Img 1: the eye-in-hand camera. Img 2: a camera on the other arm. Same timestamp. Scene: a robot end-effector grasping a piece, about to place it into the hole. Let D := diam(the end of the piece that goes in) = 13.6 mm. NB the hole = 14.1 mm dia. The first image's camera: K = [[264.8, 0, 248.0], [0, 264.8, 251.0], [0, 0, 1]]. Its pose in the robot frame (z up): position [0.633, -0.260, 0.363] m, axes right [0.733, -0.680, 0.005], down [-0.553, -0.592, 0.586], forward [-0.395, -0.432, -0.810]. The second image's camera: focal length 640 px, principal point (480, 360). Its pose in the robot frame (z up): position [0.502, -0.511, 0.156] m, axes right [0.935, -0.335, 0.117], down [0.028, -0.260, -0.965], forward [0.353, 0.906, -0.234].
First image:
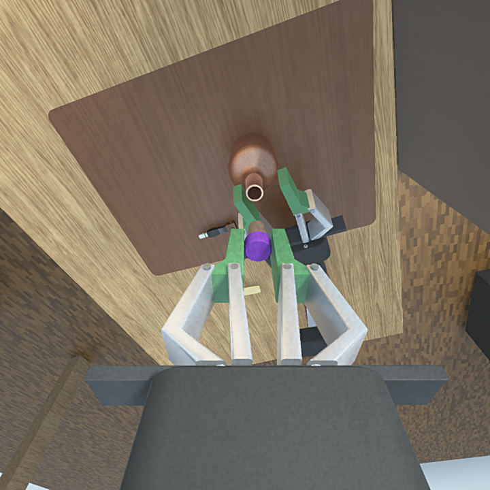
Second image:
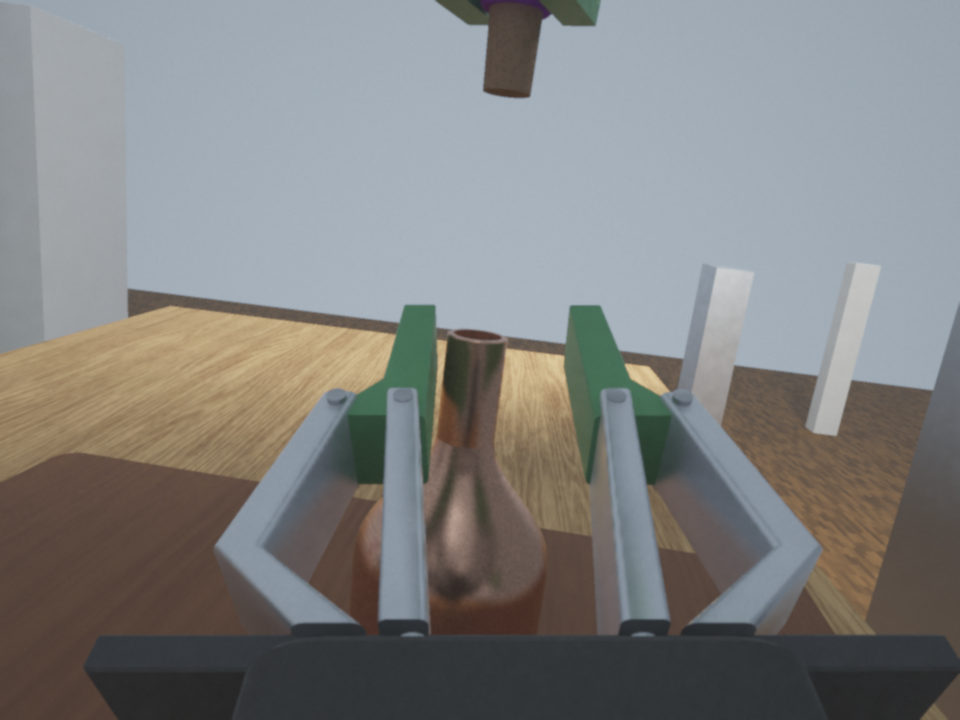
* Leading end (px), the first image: (256, 227)
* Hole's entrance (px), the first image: (254, 193)
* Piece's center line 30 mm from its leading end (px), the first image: (258, 250)
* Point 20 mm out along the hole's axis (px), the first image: (255, 202)
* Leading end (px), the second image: (506, 93)
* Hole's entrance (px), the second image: (477, 334)
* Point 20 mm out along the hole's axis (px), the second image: (486, 265)
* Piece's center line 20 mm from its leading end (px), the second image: (516, 10)
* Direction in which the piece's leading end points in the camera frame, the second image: [-0.12, 0.97, 0.23]
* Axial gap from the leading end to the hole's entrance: 65.4 mm
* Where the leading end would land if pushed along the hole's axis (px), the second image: (477, 334)
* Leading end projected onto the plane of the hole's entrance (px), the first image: (254, 193)
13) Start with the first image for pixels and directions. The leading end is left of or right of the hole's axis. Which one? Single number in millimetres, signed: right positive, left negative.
0.0
